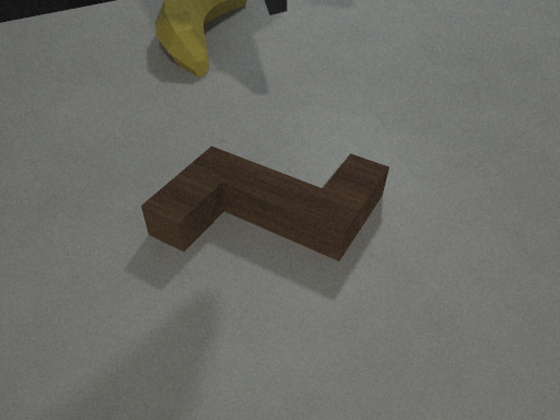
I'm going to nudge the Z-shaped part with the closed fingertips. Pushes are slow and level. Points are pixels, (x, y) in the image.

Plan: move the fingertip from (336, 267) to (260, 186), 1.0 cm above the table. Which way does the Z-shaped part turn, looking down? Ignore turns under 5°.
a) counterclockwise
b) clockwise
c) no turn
a
